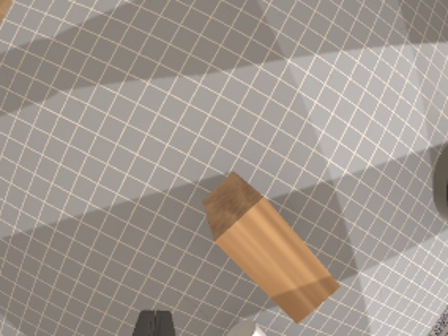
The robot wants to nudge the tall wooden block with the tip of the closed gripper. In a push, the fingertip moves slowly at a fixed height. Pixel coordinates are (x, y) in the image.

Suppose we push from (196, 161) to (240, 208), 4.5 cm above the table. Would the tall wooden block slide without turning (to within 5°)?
Yes.
